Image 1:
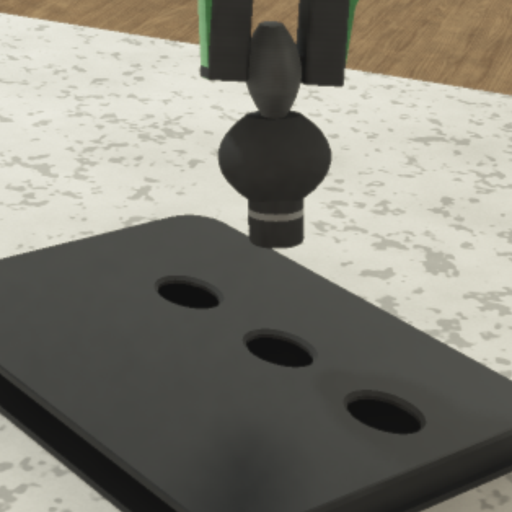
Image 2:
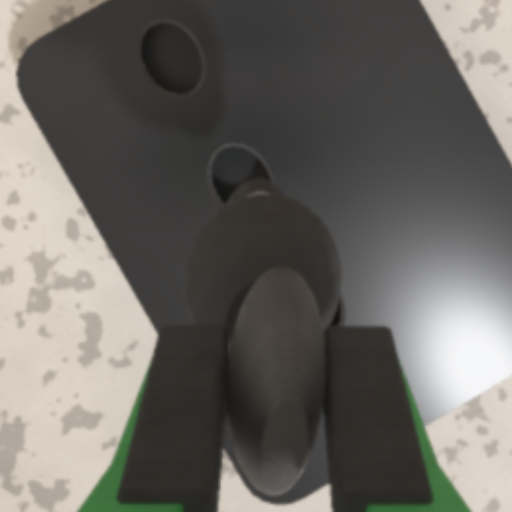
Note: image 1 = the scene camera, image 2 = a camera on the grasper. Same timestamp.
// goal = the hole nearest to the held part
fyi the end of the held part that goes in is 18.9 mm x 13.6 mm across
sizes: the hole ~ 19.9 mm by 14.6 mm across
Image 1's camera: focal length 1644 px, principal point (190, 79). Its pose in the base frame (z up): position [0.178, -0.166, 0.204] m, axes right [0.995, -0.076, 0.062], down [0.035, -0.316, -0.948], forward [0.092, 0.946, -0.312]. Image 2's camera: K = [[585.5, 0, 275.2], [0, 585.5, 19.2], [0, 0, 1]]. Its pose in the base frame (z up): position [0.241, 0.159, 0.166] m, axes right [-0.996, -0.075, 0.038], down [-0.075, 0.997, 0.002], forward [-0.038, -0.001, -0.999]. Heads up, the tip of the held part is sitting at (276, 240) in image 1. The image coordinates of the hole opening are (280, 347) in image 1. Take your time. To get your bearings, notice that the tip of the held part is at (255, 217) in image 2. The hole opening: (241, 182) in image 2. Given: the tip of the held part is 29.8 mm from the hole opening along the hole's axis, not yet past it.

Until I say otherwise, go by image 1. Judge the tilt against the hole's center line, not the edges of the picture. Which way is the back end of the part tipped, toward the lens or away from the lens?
Away from the lens

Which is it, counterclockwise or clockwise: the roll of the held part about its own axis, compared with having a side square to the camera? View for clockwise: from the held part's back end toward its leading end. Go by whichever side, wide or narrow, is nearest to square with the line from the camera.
counterclockwise

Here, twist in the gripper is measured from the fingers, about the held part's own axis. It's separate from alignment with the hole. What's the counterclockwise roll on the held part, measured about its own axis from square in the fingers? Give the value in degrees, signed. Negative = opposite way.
-6

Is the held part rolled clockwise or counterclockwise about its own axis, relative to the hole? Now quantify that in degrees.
clockwise, 34°

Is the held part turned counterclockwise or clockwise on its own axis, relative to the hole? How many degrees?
clockwise, 34°

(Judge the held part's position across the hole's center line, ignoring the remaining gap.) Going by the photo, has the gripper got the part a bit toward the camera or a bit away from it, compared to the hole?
A bit toward the camera, 2 mm.

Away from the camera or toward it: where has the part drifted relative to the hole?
Toward it

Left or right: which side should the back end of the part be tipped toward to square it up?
Right

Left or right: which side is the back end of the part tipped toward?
Left
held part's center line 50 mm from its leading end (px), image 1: (271, 37)
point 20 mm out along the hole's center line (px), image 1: (286, 275)
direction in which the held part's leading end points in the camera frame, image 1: [0.03, 0.99, 0.13]
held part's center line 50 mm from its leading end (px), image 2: (281, 424)
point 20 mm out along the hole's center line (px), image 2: (239, 207)
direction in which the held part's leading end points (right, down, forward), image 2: [-0.10, -0.20, 0.98]
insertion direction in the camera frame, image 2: [-0.04, 0.00, 1.00]
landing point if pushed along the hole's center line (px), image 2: (254, 179)
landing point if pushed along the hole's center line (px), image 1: (267, 349)

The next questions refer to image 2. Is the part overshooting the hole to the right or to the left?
right

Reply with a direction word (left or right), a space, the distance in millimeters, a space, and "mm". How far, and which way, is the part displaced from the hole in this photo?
right 3 mm
